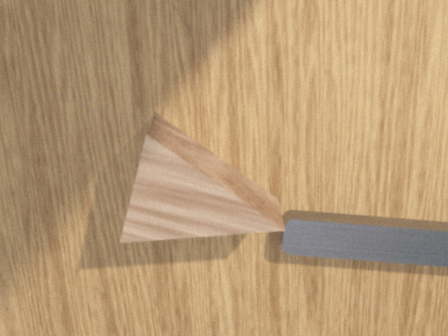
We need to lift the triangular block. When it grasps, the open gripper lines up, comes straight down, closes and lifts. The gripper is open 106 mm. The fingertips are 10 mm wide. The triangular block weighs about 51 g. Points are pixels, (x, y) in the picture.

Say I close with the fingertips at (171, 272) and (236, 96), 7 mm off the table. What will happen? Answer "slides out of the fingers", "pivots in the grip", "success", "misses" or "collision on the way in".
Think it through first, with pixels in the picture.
Way in: clear.
The fingers overlap it by 33 mm from their tips.
Width at the pads: 34 mm
Once gripped, the pads press on it about 20° from head-on.
Weight: about 51 g
Center of mass: (186, 188), 9 mm horizontally from the middle of where it's gripped
The pads can hold that.
Answer: success
